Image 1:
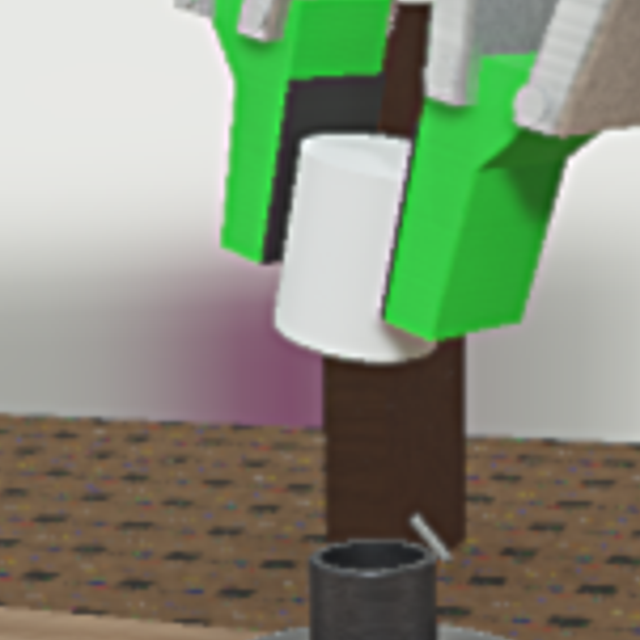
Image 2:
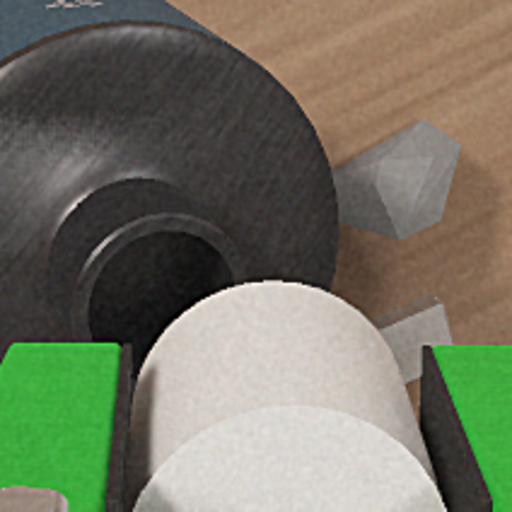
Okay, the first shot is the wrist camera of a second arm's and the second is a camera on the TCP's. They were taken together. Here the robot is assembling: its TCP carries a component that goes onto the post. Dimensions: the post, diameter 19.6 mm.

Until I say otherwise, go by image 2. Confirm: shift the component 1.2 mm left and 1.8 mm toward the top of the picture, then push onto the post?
No. That move goes the wrong way. Swing the component's rear end 14° right, pivoting on its leading end. Move the component 1.2 mm left and 1.8 mm toward the bottom of the picture. Then push it straight on.
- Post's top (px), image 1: [372, 555]
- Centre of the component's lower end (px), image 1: [354, 333]
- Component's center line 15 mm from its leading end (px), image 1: [371, 234]
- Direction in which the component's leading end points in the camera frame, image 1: [-0.12, 0.88, 0.46]
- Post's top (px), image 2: [163, 306]
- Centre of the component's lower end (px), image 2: [269, 416]
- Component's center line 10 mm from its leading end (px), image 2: [275, 468]
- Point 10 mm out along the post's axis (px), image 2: [186, 339]
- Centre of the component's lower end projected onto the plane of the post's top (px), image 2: [173, 287]
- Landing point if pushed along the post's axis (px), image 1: [358, 557]
